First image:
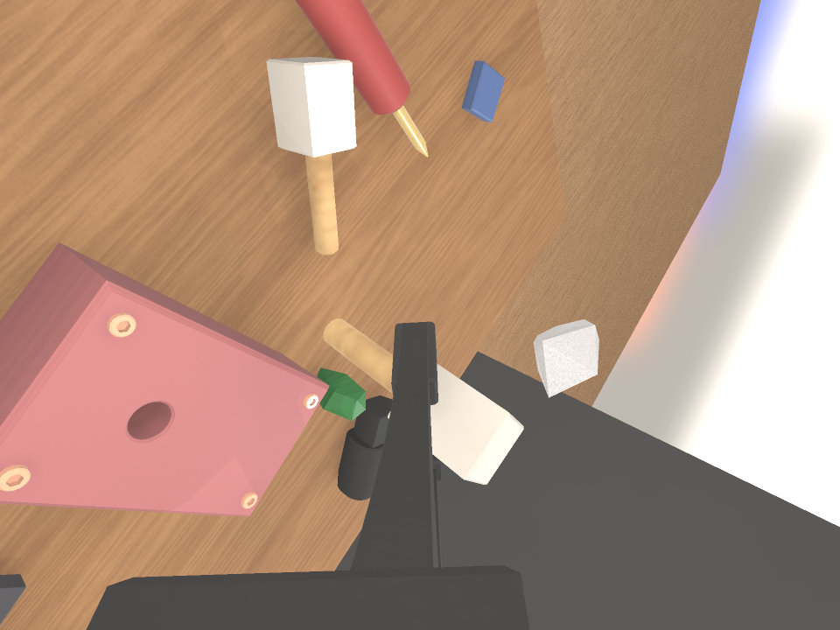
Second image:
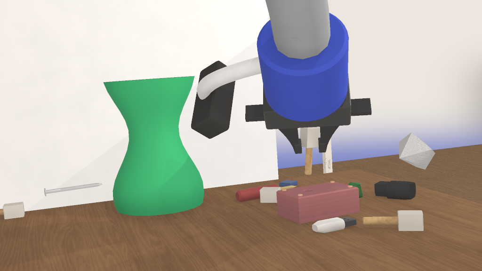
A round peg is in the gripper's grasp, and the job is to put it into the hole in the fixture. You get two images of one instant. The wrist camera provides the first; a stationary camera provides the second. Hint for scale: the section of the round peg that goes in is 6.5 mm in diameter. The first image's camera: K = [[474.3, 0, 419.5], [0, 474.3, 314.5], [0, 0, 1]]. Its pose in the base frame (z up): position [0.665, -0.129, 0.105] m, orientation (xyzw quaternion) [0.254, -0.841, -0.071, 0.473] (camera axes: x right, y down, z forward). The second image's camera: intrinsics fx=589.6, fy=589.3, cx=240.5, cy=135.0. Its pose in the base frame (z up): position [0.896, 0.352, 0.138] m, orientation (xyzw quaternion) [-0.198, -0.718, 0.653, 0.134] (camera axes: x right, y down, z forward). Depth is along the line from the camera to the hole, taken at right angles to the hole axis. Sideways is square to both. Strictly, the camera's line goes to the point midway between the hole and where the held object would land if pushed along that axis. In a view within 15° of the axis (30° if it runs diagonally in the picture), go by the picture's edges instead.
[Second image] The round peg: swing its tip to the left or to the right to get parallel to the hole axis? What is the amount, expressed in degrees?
5 degrees right

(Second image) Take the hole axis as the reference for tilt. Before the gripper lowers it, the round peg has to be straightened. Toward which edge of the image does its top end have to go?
Left

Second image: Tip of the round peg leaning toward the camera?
No

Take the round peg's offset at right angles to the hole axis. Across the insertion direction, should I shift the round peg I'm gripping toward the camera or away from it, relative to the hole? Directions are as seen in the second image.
I should shift it toward the camera.
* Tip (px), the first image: (332, 329)
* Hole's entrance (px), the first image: (151, 422)
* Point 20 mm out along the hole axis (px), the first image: (204, 478)
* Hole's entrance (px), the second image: (307, 190)
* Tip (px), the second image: (308, 174)
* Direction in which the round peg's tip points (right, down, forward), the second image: [-0.02, 0.98, 0.17]
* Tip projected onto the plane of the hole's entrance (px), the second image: (308, 182)
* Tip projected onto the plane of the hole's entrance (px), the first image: (311, 317)

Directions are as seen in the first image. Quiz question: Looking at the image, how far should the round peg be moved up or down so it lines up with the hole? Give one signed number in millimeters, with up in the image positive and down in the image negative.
-36.9 mm

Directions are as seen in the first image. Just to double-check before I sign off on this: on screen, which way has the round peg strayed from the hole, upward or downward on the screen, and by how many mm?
Upward, 36.9 mm
